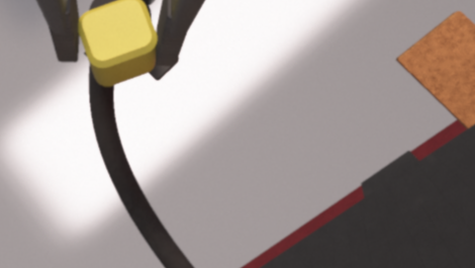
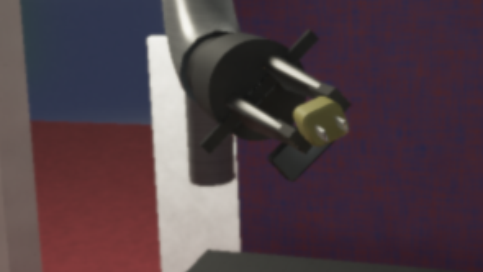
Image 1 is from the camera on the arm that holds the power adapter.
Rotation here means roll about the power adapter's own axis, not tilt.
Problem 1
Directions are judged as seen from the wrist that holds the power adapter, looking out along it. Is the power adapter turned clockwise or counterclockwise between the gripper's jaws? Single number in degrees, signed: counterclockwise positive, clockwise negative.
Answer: 21.4

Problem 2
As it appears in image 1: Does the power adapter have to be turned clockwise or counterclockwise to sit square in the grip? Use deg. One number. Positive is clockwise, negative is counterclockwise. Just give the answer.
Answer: 21.4

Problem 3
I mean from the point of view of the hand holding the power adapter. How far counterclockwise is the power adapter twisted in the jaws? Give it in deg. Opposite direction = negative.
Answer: 21.4
